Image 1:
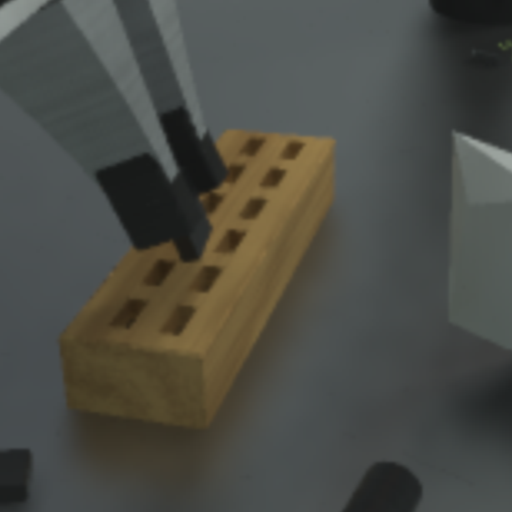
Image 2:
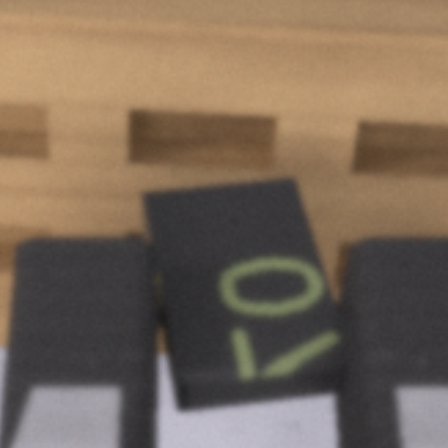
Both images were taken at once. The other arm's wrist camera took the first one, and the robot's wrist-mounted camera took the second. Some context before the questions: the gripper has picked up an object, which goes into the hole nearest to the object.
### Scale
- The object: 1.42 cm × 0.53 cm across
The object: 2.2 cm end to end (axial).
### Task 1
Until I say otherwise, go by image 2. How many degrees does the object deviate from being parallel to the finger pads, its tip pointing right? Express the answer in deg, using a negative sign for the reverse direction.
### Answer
-9
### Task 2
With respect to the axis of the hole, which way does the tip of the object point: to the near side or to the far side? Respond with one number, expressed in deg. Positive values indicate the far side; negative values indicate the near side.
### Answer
-16
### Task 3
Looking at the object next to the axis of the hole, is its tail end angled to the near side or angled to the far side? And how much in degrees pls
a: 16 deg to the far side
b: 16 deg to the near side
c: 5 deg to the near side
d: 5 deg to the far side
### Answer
a
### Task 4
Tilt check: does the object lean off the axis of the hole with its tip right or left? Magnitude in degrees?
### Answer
left, 9 deg
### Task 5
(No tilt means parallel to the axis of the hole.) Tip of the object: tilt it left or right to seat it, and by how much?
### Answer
Right by 9°
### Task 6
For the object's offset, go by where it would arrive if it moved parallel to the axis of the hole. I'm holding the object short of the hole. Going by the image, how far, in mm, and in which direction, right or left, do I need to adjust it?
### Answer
1.3 mm, left
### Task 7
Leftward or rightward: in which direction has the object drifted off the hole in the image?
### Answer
Rightward
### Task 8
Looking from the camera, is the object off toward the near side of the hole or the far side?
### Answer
Far side
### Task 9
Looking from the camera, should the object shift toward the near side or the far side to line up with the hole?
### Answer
Near side
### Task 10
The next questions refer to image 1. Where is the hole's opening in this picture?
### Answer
(205, 278)
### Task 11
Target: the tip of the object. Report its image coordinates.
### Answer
(198, 247)
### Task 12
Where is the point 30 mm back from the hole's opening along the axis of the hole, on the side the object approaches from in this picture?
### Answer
(200, 178)
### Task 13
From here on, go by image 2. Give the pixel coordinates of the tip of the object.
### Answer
(216, 199)
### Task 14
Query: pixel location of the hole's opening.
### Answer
(201, 140)
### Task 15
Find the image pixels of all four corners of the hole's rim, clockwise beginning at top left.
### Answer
(128, 108), (278, 116), (272, 170), (127, 163)
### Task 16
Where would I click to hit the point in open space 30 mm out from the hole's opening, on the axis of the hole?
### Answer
(202, 306)
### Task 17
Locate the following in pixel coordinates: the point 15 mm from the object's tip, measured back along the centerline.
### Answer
(247, 321)
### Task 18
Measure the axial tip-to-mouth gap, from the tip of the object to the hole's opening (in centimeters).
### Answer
1.02 cm
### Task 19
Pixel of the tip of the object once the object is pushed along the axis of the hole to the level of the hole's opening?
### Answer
(214, 151)
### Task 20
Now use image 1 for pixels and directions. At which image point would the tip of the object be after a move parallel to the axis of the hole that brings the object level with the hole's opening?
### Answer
(200, 280)
